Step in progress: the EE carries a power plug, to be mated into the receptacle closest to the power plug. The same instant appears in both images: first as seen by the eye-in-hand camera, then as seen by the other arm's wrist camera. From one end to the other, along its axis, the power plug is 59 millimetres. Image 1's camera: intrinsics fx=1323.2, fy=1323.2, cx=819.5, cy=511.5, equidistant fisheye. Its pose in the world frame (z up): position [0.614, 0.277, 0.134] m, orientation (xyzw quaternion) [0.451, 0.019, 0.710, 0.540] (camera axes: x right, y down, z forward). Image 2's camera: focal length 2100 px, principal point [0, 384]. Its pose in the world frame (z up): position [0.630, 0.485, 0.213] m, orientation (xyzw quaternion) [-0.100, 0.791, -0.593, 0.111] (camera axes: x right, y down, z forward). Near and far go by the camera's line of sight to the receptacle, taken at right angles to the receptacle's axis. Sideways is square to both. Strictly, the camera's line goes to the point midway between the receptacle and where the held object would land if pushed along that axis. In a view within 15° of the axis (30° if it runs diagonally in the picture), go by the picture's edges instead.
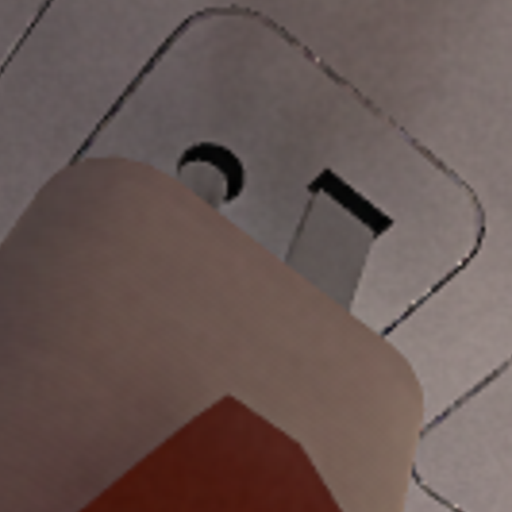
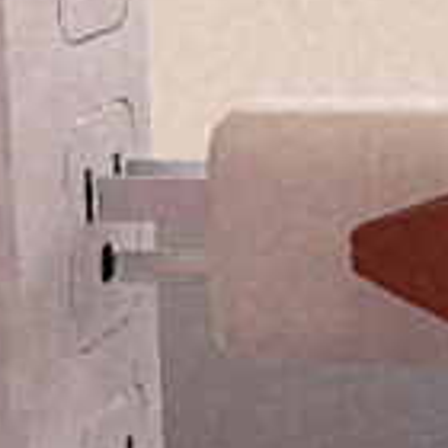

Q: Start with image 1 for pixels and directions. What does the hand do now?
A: It's lined up and straight, so slide it straight in.
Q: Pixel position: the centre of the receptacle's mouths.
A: [262, 213]
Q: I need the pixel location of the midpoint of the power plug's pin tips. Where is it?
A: [255, 222]
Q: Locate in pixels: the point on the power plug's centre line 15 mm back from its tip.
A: [206, 329]
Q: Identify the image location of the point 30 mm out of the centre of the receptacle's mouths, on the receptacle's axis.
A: [161, 449]
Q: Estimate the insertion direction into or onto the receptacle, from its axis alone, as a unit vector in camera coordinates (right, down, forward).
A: [-0.07, -0.71, 0.70]
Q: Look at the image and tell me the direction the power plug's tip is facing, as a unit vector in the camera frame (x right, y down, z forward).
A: [-0.07, -0.71, 0.70]
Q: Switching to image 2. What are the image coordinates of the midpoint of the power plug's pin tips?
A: [115, 225]
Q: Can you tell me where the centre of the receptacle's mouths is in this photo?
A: [105, 223]
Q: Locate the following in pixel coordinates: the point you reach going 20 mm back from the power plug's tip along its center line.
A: [252, 228]
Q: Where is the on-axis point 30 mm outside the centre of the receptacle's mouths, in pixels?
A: [313, 227]
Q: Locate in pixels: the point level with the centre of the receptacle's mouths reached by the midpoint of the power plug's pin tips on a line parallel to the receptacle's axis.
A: [105, 224]
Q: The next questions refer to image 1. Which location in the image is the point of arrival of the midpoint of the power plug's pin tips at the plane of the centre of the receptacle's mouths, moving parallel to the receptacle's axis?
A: [259, 213]
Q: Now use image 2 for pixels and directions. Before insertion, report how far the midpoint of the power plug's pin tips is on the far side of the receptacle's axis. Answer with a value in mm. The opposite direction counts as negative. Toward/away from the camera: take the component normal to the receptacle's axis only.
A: 0.2
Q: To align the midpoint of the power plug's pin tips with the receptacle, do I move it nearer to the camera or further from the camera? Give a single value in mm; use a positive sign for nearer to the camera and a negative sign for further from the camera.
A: 0.2
